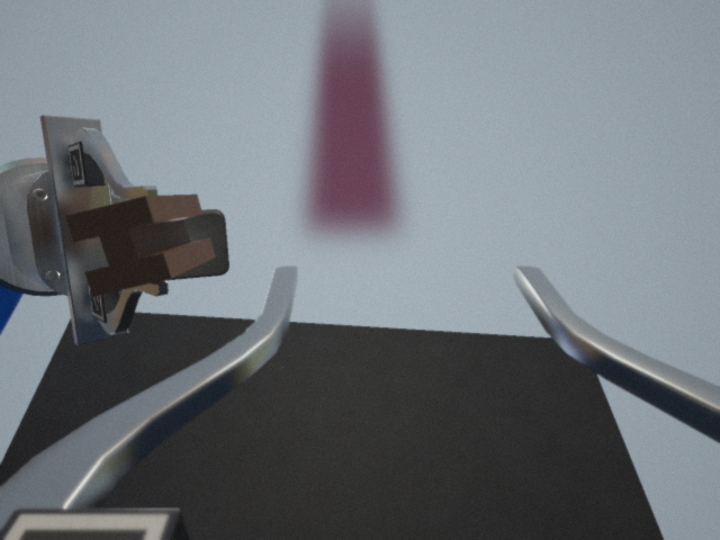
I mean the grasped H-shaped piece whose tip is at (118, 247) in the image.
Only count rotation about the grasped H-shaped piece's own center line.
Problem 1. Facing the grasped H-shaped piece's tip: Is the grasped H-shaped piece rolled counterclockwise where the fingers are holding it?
yes
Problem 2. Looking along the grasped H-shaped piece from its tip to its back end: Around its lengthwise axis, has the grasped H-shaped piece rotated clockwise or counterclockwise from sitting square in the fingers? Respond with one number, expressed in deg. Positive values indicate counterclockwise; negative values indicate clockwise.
11
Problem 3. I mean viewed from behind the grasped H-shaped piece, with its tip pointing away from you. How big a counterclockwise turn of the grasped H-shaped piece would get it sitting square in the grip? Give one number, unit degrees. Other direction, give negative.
11
